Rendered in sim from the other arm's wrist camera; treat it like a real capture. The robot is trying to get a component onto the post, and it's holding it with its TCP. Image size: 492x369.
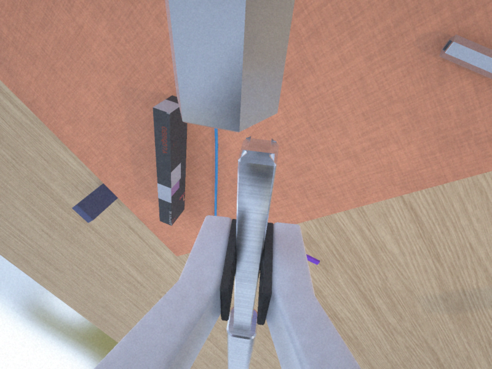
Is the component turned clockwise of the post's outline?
Yes.
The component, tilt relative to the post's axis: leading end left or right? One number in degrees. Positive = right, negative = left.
-1
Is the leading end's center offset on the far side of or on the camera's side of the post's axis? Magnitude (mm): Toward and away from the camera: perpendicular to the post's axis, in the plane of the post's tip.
camera's side, 1.5 mm
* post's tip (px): [259, 145]
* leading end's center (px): [225, 106]
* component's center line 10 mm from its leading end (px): [226, 24]
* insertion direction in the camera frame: [-0.04, 0.71, 0.71]
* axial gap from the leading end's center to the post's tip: 7.4 mm
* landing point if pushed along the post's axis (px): [226, 149]
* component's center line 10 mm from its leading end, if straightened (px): [224, 25]
